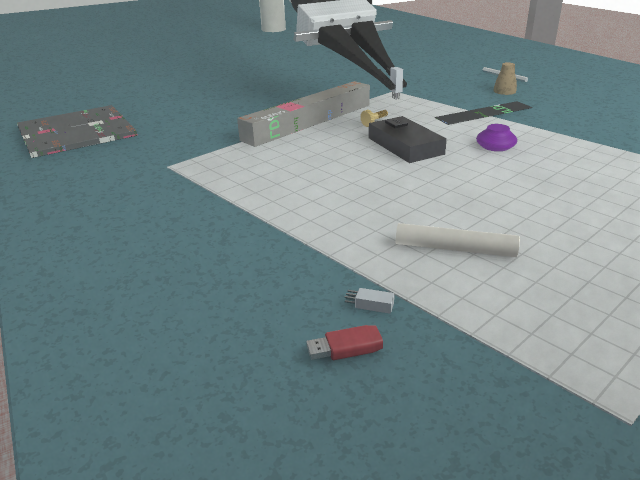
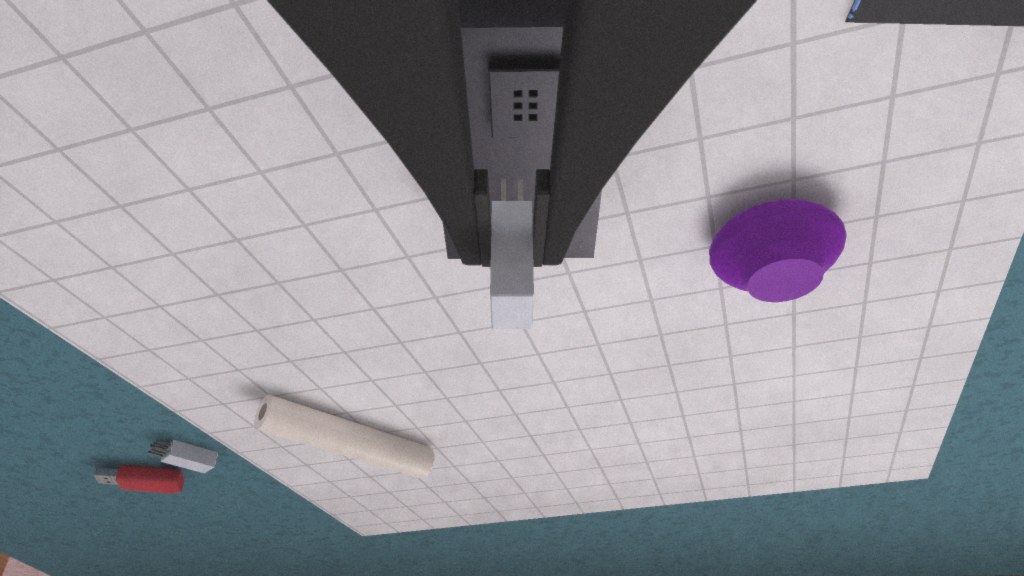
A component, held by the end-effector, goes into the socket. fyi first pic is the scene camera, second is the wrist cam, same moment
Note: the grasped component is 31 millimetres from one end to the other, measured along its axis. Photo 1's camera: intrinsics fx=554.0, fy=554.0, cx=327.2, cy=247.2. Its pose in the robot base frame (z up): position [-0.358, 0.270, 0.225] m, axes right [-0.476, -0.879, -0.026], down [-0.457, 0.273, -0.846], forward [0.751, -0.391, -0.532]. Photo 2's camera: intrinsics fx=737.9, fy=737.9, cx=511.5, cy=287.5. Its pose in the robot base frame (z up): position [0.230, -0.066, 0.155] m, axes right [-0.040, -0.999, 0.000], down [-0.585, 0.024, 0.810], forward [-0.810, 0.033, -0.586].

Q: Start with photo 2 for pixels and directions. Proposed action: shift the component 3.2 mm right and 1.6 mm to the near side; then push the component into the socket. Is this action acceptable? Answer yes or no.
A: Yes. It's already straight, so go ahead.
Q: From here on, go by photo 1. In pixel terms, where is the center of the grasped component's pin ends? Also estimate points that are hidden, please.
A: (395, 98)
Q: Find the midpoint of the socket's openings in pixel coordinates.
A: (396, 121)
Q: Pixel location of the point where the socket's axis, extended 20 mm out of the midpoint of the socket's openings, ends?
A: (397, 102)
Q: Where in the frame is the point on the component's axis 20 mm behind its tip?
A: (396, 79)
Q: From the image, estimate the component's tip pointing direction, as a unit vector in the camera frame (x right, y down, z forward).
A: [0.03, 0.85, 0.53]
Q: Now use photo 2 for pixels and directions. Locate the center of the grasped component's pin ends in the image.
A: (511, 192)
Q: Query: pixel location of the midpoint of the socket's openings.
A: (525, 105)
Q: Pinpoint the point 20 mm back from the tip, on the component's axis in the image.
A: (511, 267)
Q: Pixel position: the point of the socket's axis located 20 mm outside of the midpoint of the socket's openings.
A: (526, 167)
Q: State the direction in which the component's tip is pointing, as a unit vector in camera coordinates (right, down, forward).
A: [0.00, -0.81, 0.59]
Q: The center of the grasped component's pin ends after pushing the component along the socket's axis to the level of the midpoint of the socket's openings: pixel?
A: (511, 111)
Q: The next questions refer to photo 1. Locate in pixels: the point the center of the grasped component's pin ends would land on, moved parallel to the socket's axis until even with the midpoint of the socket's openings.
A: (394, 122)
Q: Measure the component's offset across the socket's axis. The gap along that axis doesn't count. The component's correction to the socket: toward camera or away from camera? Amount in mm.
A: Away from camera, 3.1 mm.
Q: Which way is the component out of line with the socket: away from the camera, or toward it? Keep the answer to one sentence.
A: It is out of line toward the camera.
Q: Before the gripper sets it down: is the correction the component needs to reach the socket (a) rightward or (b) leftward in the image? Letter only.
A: a
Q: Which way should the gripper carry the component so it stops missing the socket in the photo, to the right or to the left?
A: It should carry it to the right.
